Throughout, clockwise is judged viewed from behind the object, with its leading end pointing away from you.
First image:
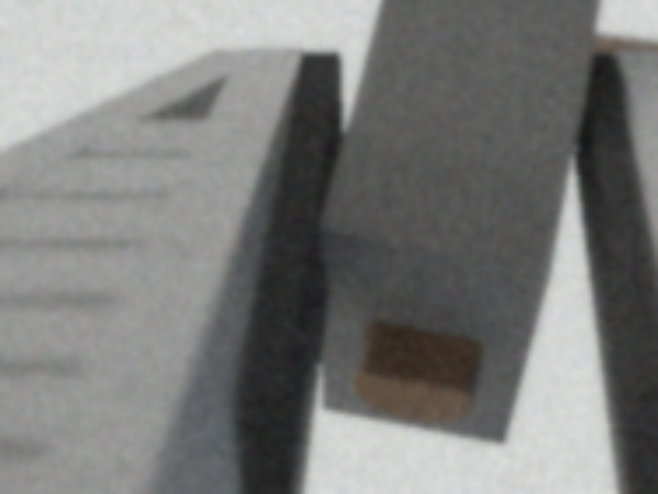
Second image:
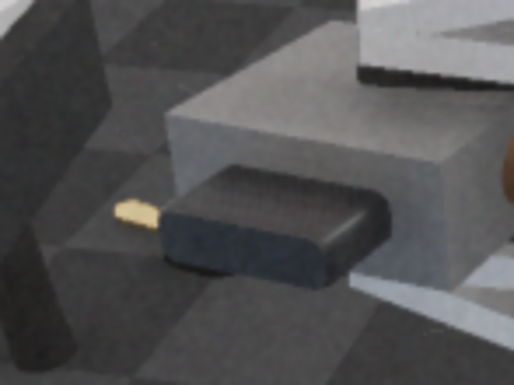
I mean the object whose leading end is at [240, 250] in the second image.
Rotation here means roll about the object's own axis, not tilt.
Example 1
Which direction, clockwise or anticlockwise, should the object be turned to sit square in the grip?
anticlockwise
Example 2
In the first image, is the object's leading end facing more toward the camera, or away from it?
away
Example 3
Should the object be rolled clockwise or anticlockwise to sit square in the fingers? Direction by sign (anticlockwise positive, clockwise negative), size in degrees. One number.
10.8
